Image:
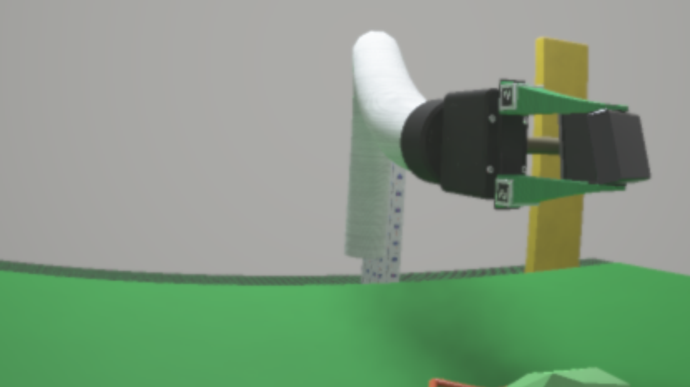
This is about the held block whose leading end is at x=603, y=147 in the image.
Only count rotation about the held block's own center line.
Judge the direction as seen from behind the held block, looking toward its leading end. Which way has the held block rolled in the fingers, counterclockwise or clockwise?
clockwise

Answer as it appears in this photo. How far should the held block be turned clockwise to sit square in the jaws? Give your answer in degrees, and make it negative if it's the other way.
15

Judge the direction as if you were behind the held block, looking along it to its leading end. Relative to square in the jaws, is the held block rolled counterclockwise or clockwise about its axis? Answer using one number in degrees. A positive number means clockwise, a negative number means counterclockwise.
15
